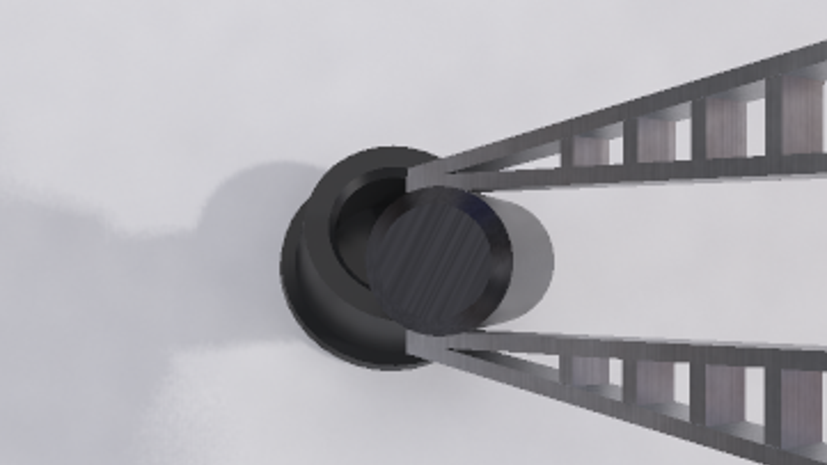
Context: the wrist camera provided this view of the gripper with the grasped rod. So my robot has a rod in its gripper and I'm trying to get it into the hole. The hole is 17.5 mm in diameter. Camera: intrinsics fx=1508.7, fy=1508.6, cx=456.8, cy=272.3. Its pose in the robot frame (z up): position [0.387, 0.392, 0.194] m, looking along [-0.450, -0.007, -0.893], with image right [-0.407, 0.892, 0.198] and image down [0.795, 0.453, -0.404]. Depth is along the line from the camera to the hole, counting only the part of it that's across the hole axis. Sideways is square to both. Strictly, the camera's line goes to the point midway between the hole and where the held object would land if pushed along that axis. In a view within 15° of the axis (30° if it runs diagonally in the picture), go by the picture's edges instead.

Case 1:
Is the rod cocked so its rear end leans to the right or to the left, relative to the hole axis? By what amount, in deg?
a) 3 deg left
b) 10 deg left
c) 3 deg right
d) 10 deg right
b
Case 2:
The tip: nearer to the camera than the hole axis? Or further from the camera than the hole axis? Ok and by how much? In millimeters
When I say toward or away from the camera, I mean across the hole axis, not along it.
nearer, 0.9 mm
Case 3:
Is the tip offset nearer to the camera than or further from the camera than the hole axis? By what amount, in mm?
nearer, 0.9 mm
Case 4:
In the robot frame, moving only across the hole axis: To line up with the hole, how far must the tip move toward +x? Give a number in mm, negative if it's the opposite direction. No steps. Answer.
-0.3
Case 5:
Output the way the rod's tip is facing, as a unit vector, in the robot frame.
[-0.52, 0.16, -0.84]
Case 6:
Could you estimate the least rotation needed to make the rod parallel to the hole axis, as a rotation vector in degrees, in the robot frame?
[-9, -32, 0]
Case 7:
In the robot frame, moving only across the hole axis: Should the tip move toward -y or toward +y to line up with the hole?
-y
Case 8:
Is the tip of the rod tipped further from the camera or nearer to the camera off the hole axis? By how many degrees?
further, 32 deg
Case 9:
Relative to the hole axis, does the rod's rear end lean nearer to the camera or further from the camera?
nearer
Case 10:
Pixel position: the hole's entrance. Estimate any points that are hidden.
(401, 231)
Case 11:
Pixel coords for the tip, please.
(495, 261)
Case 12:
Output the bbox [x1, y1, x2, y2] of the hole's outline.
[336, 174, 464, 290]
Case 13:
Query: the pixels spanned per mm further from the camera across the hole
6.6
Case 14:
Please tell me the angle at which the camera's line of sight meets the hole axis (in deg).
27 deg
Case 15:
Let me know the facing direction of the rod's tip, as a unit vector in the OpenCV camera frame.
[0.19, -0.01, 0.98]
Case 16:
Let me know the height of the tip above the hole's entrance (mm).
5.3 mm
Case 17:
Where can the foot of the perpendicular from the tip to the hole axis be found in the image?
(407, 214)
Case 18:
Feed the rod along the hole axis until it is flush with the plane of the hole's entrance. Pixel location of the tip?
(486, 277)
